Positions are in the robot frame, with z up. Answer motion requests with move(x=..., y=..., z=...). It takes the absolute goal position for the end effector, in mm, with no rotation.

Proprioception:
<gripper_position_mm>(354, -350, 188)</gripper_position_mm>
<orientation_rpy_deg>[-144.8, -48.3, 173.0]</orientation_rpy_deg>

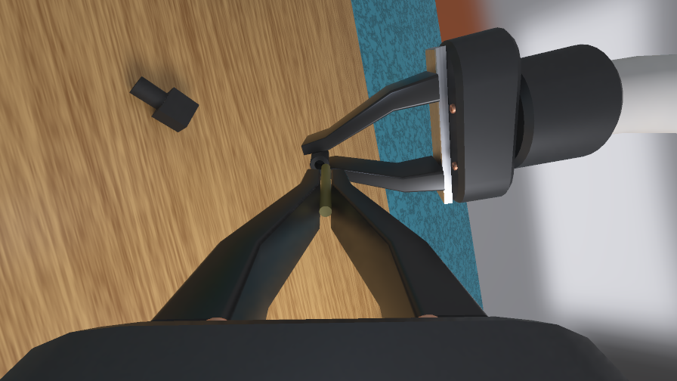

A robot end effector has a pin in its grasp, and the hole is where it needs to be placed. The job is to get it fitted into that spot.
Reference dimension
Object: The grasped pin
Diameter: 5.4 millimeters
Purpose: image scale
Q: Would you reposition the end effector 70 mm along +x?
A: move(x=424, y=-350, z=188)
